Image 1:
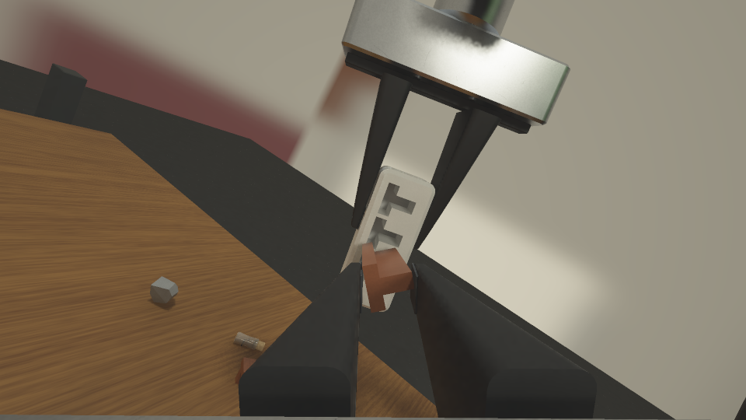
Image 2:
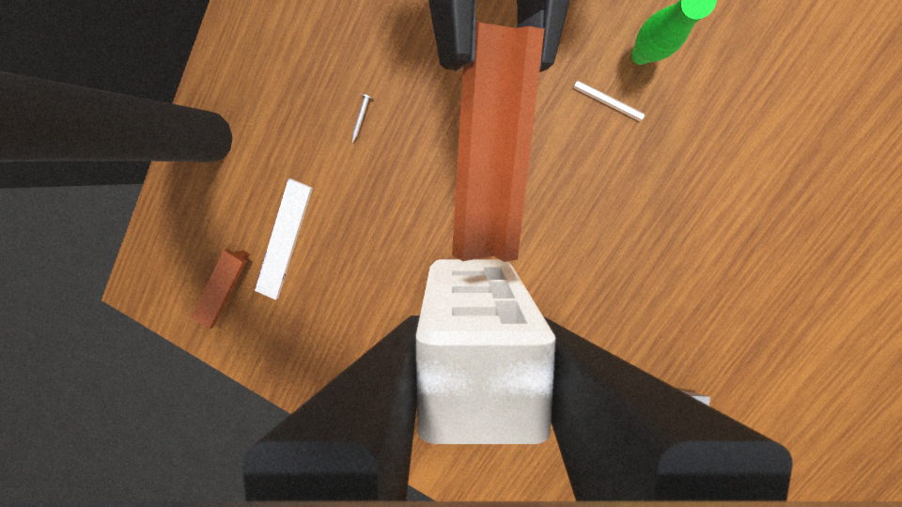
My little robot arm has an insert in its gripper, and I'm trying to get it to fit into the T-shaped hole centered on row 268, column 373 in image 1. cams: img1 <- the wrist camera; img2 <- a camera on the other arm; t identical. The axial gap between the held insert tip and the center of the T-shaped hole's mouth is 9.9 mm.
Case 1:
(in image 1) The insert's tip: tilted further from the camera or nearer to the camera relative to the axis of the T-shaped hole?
Further

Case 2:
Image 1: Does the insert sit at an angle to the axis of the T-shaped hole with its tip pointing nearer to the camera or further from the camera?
Further

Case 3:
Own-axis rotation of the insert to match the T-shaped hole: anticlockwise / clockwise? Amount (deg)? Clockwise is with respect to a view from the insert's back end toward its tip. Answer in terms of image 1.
Clockwise, 31.1 degrees

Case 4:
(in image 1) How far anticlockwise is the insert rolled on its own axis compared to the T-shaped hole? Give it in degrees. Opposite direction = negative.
31.1

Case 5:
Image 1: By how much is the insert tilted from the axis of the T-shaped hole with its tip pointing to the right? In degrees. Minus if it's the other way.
-1.1

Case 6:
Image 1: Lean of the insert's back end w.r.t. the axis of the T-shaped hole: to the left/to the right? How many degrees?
Right, 1.1 degrees

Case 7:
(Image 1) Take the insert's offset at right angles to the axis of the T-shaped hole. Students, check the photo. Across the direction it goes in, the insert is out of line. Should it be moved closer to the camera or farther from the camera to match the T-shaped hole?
Farther

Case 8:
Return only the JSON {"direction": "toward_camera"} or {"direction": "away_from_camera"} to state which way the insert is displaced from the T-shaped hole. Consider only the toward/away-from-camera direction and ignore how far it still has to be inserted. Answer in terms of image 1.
{"direction": "toward_camera"}

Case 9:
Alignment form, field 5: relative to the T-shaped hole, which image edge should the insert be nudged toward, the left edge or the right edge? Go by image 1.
Left edge

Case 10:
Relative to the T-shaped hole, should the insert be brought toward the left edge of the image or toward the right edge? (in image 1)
It should be brought toward the left edge.
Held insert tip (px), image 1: x=380, y=256
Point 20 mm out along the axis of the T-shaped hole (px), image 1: x=374, y=281
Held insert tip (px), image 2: x=479, y=254
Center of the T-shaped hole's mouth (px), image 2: x=477, y=273
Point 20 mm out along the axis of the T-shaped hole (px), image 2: x=478, y=221
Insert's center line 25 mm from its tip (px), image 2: x=485, y=183
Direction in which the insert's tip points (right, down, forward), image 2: [-0.05, 0.94, 0.35]
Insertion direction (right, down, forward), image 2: [0.00, 0.98, 0.20]
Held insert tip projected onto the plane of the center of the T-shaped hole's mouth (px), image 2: x=479, y=281
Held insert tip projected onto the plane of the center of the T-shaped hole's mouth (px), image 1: x=380, y=251

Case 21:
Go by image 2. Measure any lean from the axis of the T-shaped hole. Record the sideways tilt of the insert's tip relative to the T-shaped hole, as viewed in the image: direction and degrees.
Left, 3.7°
